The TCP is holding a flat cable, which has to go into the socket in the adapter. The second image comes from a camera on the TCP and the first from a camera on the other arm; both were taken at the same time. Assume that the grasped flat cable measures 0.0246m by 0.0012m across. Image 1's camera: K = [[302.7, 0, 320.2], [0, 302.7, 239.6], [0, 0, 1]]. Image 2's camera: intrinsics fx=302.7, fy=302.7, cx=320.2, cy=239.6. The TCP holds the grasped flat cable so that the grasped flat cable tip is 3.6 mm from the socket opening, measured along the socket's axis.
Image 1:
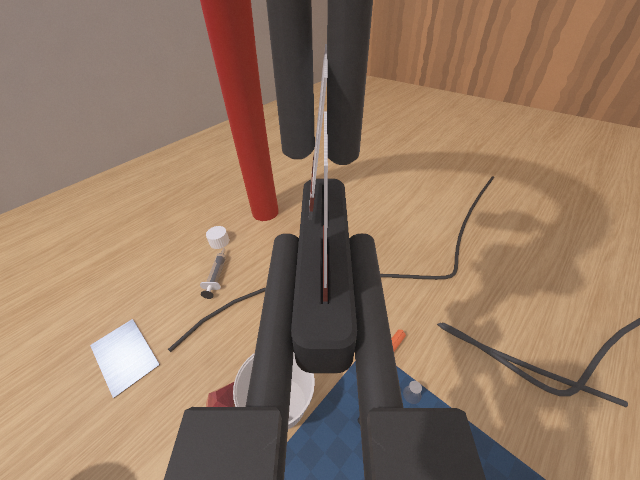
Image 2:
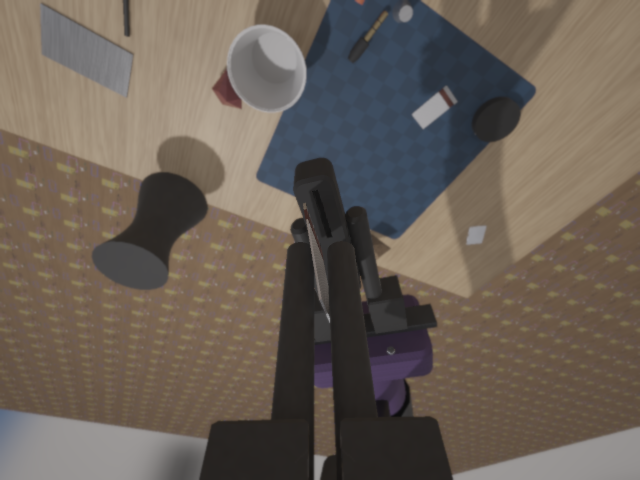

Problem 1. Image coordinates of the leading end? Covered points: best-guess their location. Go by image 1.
(311, 196)

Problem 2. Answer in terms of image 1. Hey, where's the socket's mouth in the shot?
(324, 203)

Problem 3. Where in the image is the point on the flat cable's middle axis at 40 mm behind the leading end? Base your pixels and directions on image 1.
(323, 82)

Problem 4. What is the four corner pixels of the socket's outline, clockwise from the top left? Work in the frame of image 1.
(321, 183), (327, 183), (328, 225), (321, 225)

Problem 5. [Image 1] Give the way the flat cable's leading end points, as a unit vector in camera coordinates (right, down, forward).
[-0.10, 0.66, 0.74]

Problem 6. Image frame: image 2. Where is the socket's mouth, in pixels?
(322, 215)

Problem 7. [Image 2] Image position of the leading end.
(312, 225)

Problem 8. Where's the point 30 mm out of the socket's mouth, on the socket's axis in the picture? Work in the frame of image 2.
(324, 267)

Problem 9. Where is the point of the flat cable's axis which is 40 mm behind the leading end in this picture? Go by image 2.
(326, 305)

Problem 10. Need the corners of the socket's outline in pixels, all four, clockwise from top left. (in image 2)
(311, 191), (317, 190), (332, 237), (327, 238)

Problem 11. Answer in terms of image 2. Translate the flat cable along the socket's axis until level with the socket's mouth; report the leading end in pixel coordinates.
(312, 219)

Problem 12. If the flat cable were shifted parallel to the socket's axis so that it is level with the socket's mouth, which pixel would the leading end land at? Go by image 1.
(311, 204)

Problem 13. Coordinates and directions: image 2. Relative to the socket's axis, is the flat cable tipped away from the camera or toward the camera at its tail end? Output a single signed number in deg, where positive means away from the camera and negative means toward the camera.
2

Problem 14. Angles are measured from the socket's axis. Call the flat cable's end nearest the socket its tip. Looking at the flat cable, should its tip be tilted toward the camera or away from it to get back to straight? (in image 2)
away

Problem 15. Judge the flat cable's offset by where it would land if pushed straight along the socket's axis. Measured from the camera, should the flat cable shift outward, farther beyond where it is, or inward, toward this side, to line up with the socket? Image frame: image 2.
Inward

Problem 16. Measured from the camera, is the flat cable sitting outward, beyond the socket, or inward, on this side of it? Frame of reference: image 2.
Outward

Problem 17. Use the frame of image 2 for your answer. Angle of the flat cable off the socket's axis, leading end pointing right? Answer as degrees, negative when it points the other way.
-7

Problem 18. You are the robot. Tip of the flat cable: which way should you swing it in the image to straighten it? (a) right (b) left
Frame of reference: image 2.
a

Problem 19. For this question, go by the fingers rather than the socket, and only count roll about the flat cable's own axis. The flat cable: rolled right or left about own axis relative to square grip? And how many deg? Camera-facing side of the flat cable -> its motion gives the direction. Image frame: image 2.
left, 13°

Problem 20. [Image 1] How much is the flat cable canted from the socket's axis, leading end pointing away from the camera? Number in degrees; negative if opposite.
4

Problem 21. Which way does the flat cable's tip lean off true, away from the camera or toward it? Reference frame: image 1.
Away
